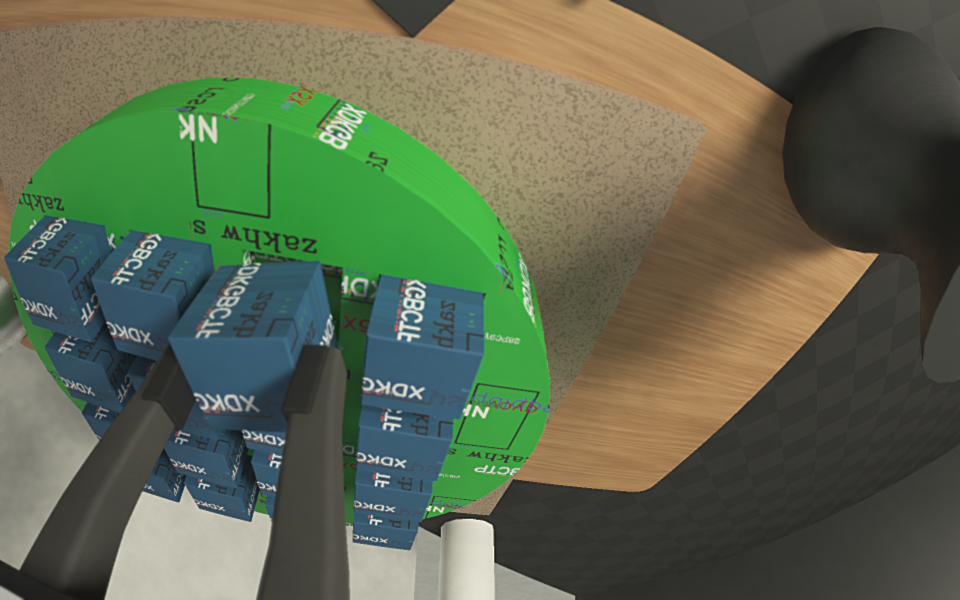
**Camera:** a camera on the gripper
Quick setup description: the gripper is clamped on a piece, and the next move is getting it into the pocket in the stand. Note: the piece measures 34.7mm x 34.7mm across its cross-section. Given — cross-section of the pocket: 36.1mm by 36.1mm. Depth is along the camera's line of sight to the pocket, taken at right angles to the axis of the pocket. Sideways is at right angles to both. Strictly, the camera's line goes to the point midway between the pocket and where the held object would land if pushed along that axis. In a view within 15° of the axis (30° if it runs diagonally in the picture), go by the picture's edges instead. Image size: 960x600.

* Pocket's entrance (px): [292, 298]
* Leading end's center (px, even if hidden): [280, 308]
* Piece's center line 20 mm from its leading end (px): [261, 347]
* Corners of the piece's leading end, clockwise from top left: [222, 266], [319, 261], [337, 347], [248, 348]
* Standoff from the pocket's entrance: 12.7 mm
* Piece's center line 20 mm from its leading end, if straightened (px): [261, 353]
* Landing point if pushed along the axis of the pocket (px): [291, 283]
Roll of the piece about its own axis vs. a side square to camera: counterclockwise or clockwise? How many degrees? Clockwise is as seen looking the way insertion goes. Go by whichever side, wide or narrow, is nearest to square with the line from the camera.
35 degrees counterclockwise
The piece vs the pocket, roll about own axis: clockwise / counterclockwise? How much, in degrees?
13 degrees counterclockwise
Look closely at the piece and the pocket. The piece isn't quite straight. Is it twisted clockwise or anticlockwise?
anticlockwise
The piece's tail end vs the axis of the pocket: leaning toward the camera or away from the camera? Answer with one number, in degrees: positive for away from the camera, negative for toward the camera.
-7
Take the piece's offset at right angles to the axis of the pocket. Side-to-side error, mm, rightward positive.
-2.5 mm
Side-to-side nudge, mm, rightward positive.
2.5 mm
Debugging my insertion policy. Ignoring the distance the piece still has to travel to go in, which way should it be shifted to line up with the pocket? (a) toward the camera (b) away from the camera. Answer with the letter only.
b
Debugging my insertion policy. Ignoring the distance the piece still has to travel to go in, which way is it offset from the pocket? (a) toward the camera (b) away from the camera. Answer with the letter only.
a
